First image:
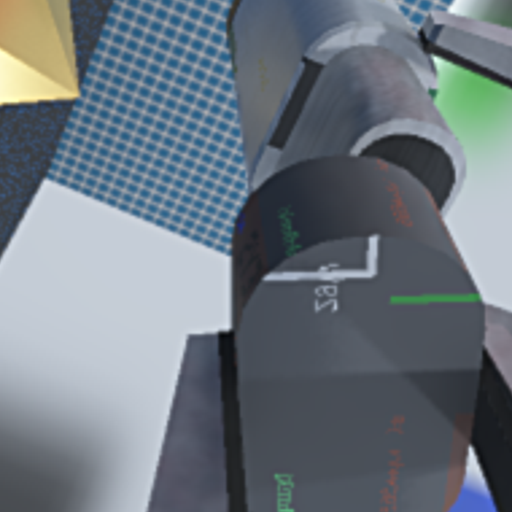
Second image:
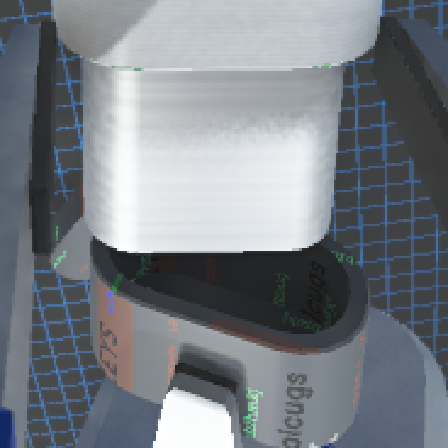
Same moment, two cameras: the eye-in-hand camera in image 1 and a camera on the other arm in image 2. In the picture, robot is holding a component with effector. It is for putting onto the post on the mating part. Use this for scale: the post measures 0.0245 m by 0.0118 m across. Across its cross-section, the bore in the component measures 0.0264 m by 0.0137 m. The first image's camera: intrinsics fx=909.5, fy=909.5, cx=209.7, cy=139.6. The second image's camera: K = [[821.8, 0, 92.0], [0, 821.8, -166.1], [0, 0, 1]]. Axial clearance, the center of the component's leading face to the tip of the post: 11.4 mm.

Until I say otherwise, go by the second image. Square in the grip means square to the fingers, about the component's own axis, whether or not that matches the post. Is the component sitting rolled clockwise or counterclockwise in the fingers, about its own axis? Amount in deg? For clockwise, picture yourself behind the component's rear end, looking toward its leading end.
0°
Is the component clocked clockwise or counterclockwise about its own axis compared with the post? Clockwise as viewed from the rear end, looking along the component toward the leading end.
counterclockwise
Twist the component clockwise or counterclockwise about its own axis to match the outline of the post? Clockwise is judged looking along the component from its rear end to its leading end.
clockwise
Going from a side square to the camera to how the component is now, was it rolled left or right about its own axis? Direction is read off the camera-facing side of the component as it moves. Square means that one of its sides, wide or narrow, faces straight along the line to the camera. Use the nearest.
left
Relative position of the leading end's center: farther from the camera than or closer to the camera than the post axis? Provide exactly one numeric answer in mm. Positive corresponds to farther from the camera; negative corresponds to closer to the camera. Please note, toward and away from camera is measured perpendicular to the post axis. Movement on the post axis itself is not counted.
5.3
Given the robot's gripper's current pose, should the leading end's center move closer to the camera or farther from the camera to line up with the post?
closer
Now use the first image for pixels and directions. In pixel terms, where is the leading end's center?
(332, 309)
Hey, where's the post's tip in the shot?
(373, 229)
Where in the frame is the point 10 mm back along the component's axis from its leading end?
(351, 386)
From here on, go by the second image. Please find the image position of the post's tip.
(205, 206)
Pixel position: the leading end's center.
(225, 260)
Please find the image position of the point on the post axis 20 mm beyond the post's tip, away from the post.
(199, 360)
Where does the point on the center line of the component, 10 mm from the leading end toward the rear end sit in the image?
(221, 331)
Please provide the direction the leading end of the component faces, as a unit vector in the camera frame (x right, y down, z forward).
[-0.01, -0.96, -0.28]
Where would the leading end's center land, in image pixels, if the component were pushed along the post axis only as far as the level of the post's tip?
(229, 173)
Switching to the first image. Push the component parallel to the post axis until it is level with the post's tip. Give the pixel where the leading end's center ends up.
(315, 240)
